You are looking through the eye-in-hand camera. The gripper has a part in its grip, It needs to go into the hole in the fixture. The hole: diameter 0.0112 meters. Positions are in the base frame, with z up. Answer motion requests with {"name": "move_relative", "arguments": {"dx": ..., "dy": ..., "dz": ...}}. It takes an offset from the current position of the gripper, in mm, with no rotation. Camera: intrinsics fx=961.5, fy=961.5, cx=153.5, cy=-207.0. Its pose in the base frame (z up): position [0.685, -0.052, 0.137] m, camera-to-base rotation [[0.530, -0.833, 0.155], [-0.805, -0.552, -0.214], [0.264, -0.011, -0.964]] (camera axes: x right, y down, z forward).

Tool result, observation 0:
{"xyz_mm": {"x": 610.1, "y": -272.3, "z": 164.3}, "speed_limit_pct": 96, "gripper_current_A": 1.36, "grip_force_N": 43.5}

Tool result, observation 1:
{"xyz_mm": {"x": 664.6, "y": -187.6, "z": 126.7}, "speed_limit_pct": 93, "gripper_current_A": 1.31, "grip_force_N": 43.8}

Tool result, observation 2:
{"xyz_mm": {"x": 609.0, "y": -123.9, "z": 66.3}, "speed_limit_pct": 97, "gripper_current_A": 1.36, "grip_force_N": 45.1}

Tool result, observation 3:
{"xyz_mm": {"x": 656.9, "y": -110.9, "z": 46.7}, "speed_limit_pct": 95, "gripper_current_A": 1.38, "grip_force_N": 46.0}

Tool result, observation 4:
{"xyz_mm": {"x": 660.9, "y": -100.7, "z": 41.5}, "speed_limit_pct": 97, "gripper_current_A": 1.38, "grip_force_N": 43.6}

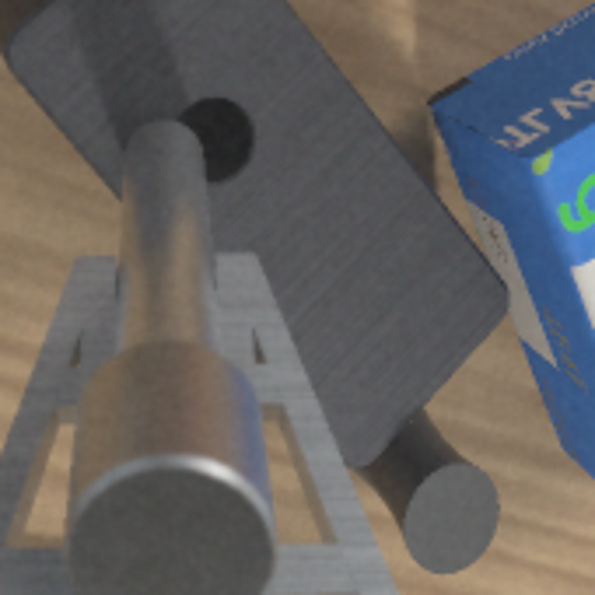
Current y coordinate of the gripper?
-100.7 mm
